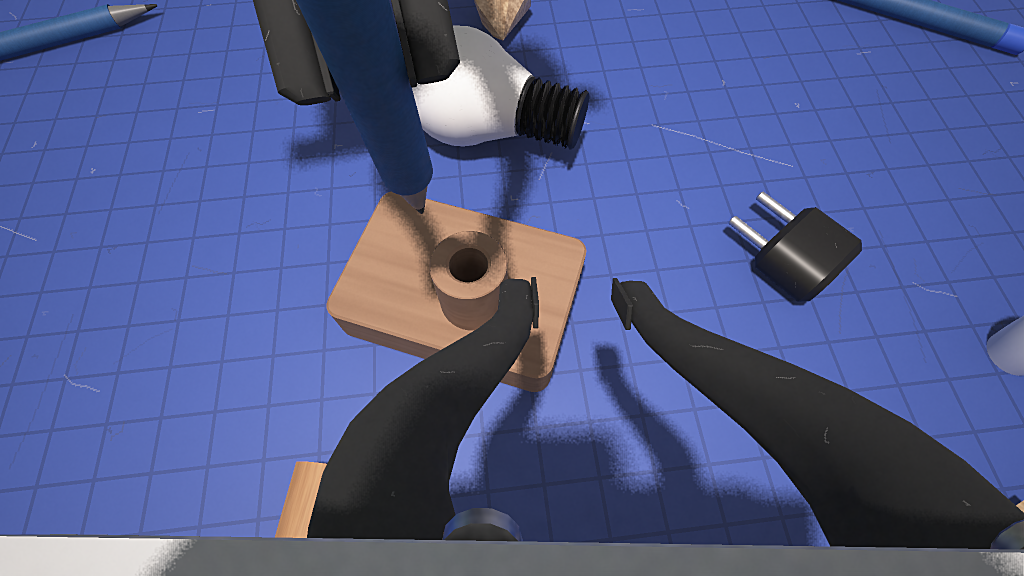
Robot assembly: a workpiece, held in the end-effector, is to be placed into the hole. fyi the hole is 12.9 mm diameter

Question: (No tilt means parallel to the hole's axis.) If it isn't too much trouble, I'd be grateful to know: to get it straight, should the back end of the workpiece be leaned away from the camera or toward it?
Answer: Away
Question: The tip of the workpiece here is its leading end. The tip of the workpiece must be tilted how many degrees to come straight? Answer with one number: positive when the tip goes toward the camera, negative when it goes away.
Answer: +11°
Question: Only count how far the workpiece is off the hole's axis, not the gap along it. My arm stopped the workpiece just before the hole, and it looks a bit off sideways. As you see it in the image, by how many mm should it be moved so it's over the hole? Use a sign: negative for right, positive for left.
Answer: -10 mm
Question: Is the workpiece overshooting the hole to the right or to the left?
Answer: left
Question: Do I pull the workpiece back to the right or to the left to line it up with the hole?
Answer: right
